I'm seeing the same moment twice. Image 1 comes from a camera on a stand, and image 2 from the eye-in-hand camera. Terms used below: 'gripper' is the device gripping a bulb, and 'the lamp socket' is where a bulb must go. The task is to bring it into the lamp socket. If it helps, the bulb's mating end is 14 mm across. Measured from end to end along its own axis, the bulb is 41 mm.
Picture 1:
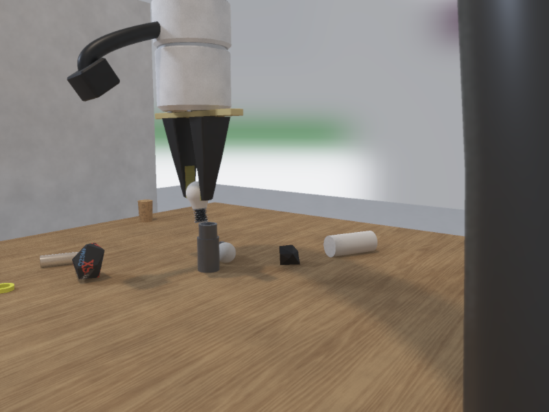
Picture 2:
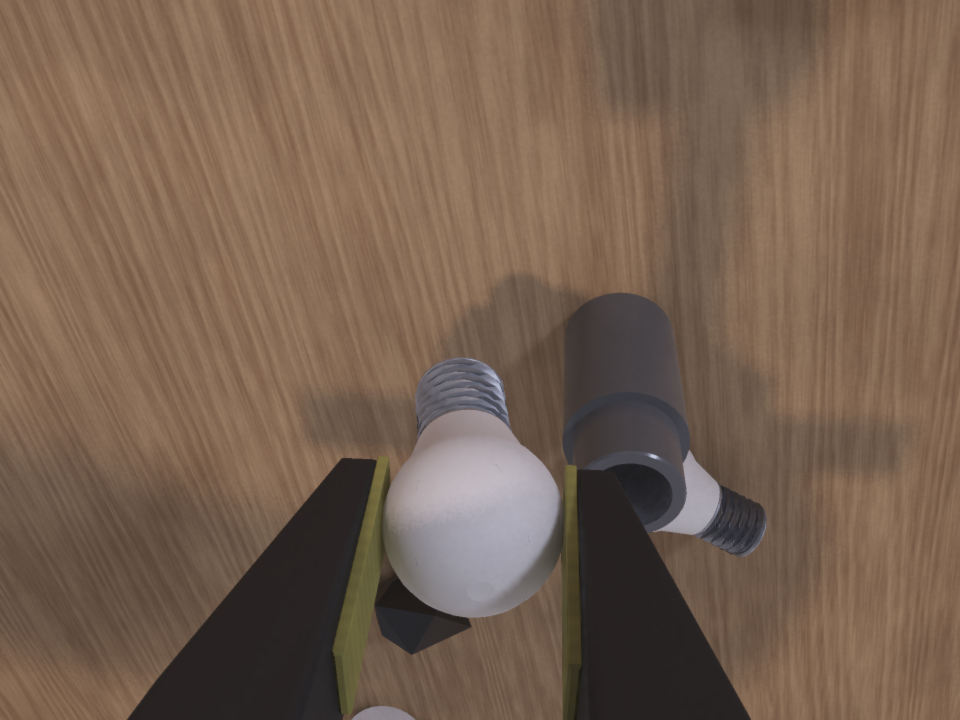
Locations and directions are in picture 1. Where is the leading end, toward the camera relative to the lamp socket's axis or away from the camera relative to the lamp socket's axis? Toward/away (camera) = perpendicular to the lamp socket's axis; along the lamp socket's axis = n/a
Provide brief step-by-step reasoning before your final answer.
Picture 1: leading end at (201, 222), lamp socket at (207, 223)
Picture 2: leading end at (459, 391), lamp socket at (629, 496)
Let g be the gap along the axis, d the offset away from picture 1's camera, and s the offset to the right in picture 1
s ≈ -6.5 mm
In picture 1 it looks 1.7 mm out along the axis: 0.98 g + 0.2 d = 1.7
In picture 2 it looks -25.0 mm across the axis (right is positive): 0.73 d - 0.69 s = -25.0
Solving: g = 10.0 mm, d = -40.4 mm
Answer: toward
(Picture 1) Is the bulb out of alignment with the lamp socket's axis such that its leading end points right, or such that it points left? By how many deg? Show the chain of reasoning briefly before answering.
Leading end at (201, 222)
30 mm back along its center line: (198, 192)
If it were straight, that would be at (200, 192)
The difference has a component of 2.9 px left
At about 1.02 px/mm, that's 2.9 / 1.02 = 2.8 mm
Its rear end leans asin(2.8 / 30) = 5° that way, so its leading end points right
Answer: right, 5°
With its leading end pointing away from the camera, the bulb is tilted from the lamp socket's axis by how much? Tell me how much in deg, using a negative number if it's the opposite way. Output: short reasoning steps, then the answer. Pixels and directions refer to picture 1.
If it were straight, the bulb would be seen about 78° from end-on
It's seen about 86° from end-on
Its rear end leans 86 - 78 = 8° away from the camera, so its leading end points toward the camera
Answer: -8
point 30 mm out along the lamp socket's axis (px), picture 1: (207, 196)
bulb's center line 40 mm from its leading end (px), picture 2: (480, 586)
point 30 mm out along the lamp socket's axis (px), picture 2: (638, 629)
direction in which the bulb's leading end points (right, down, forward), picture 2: [-0.08, -0.55, 0.83]
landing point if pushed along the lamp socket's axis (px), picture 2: (465, 355)
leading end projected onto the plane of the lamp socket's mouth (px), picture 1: (201, 232)
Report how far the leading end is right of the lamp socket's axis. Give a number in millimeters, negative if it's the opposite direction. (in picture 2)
-28.8
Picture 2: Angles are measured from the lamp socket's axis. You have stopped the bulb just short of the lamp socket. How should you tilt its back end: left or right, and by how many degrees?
Left, 9°
